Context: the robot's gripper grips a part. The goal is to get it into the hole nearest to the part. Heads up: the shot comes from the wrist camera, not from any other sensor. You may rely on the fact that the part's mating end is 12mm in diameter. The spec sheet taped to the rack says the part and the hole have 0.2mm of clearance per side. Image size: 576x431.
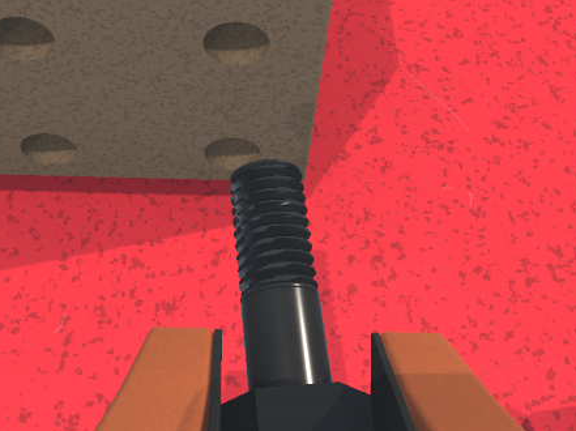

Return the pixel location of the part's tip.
(265, 174)
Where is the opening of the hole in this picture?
(236, 43)
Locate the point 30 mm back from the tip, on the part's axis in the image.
(288, 374)
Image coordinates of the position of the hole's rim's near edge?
(235, 21)
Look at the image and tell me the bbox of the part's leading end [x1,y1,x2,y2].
[230, 158, 300, 189]
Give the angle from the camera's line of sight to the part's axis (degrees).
65°
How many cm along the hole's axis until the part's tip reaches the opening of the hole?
2.7 cm
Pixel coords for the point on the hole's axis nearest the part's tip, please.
(234, 173)
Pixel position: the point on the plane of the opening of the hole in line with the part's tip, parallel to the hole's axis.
(262, 44)
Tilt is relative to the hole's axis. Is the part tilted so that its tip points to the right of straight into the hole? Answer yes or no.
no
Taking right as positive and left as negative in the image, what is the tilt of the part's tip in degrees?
-5°
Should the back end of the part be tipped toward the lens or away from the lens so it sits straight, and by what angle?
Toward the lens, 6°
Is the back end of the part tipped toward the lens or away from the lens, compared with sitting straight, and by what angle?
Away from the lens, 6°
